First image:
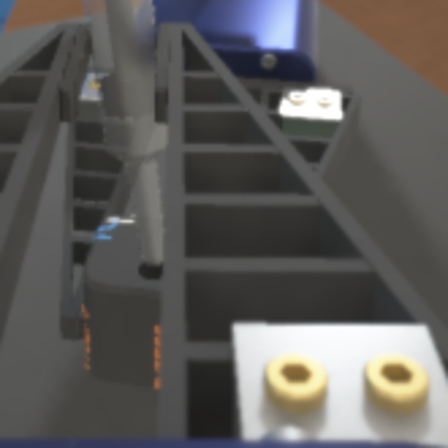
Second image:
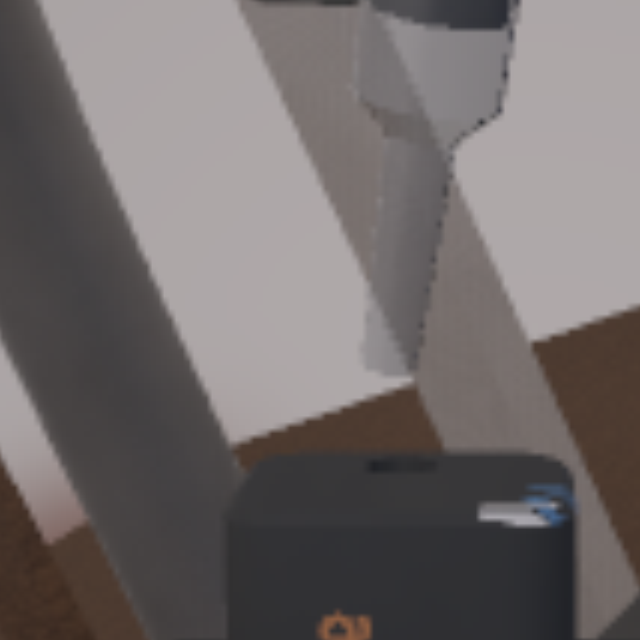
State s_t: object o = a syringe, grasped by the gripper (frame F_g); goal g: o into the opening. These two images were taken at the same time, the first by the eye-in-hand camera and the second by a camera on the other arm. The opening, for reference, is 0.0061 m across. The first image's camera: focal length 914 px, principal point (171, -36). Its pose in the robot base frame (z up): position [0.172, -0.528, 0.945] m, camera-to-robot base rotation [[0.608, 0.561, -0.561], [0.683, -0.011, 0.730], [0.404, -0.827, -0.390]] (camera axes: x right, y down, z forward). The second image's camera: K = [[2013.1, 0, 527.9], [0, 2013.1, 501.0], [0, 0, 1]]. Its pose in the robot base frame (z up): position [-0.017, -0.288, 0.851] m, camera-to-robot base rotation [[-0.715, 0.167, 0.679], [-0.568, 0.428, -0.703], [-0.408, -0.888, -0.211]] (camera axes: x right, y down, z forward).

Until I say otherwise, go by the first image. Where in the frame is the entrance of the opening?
(153, 269)
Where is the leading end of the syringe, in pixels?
(154, 259)
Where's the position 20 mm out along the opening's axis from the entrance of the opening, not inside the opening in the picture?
(152, 184)
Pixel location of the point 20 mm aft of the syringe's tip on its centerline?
(140, 158)
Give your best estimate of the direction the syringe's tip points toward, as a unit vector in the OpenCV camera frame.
[0.13, 0.98, 0.15]
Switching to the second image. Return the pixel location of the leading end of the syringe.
(388, 365)
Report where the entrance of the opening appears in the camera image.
(401, 465)
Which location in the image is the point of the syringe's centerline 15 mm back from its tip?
(413, 194)
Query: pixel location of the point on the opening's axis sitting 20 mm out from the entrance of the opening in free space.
(397, 221)
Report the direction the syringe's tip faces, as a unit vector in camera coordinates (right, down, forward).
[-0.16, 0.90, 0.41]
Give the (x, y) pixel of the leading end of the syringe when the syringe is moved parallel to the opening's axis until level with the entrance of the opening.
(389, 451)
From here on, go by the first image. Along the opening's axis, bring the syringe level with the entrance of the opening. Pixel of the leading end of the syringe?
(154, 290)
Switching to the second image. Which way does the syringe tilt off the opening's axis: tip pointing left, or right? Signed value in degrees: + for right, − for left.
-9
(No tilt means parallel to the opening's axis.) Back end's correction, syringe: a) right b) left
b
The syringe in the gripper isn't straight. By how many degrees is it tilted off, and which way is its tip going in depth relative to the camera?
12°, tip away from the camera
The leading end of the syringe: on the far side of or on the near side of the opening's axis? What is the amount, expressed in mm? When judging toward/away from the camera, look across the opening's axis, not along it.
Far side, 5.8 mm
